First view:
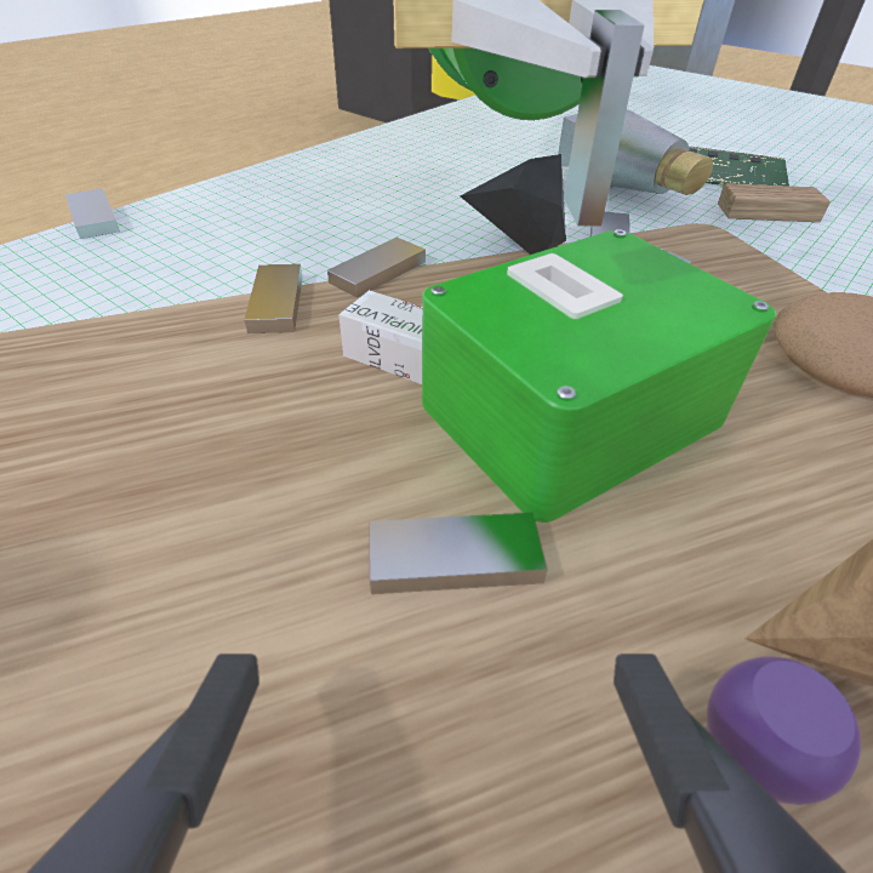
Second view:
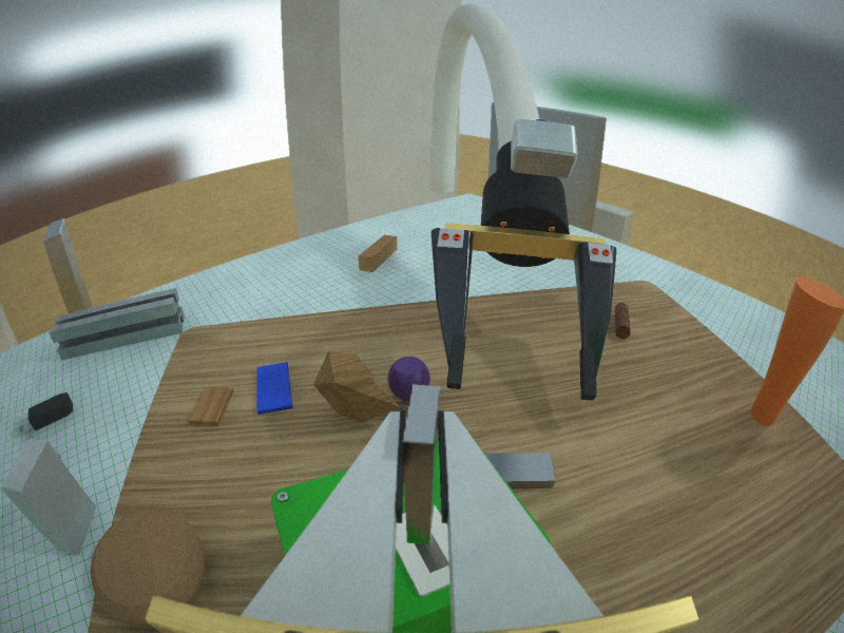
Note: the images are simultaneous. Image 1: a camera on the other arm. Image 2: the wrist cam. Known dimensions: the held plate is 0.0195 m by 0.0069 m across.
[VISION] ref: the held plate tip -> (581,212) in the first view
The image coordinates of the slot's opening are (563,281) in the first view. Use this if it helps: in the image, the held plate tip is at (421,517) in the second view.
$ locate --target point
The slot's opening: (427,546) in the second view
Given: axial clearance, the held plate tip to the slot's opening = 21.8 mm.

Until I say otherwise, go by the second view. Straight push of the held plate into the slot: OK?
No. Twist the held plate 30.4 deg counterclockwise, as seen from its upper end. Shift the held plate 2.0 mm right and 0.9 mm to the far side. Then slide it straight in.
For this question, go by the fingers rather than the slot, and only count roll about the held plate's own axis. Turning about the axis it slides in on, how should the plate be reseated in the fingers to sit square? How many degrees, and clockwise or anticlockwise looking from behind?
5.7 degrees anticlockwise
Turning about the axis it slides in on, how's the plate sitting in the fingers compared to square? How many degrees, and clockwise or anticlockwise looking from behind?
5.7 degrees clockwise
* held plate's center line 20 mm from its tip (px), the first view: (595,139)
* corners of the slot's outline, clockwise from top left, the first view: (534,271), (551,265), (594,291), (576,298)
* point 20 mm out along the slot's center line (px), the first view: (574,219)
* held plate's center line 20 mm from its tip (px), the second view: (422,480)
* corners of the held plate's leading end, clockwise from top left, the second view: (414,492), (435,493), (429,545), (407,543)
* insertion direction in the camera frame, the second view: [0.00, 0.85, 0.53]
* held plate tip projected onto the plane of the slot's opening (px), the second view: (421,548)
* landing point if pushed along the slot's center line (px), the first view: (568,279)
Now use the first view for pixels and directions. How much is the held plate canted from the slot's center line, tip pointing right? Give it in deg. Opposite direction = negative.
0.2
